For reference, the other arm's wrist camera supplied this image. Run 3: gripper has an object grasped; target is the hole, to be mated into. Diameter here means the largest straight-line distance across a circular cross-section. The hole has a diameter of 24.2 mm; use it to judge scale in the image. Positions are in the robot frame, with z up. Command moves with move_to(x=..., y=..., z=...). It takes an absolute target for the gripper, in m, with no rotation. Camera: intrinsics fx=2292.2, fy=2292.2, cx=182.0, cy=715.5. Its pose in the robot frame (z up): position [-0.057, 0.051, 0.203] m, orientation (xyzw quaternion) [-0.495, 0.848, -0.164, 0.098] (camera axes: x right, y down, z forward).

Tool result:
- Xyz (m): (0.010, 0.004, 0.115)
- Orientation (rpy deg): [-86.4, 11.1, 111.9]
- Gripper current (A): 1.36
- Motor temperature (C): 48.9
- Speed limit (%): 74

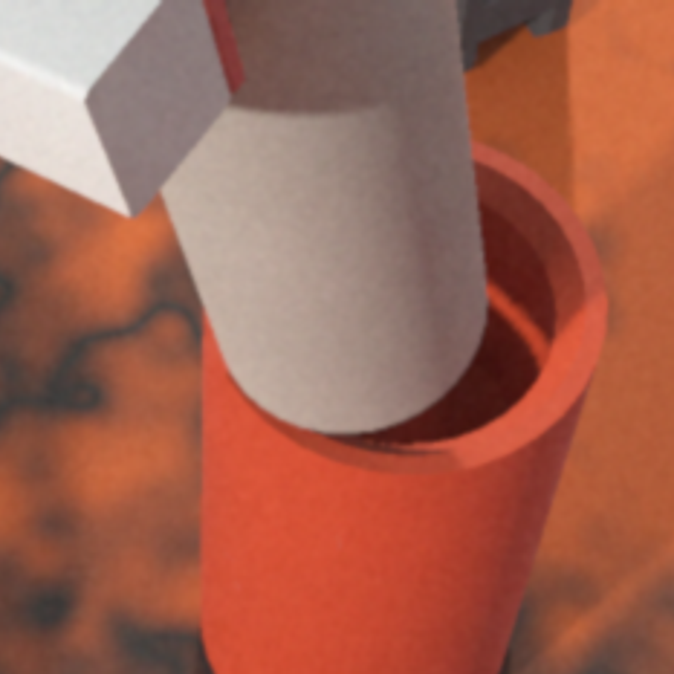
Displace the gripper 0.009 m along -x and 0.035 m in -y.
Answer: move_to(x=0.001, y=-0.031, z=0.115)

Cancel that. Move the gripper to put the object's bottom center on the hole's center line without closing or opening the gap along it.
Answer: move_to(x=0.011, y=-0.002, z=0.115)
